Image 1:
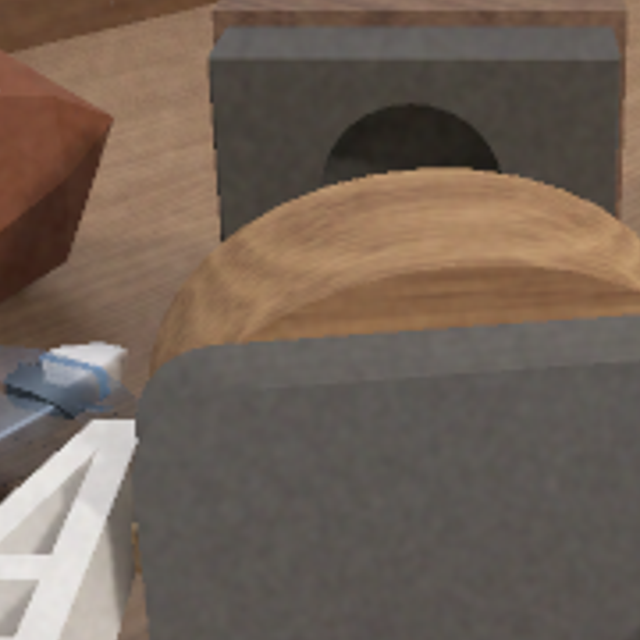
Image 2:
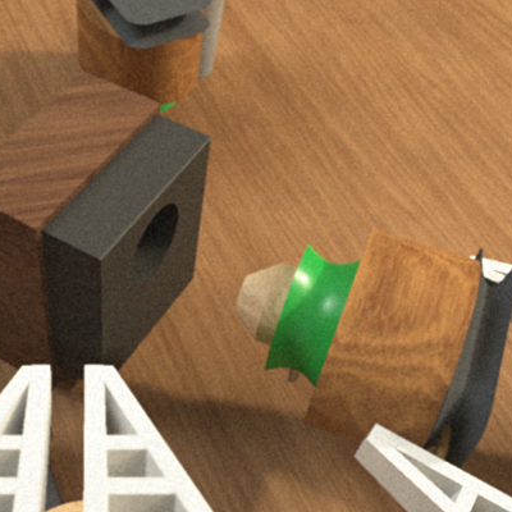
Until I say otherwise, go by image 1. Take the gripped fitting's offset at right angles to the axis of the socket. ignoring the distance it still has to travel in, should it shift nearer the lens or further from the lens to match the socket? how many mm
nearer the lens, 2 mm

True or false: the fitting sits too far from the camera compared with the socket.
True

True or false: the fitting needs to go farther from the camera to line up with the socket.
False

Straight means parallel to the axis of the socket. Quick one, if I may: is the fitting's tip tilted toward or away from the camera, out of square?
Away

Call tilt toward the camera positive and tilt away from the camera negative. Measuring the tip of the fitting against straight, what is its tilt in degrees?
-2°

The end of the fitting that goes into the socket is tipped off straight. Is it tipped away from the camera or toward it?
away

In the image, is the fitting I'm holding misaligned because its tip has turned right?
No
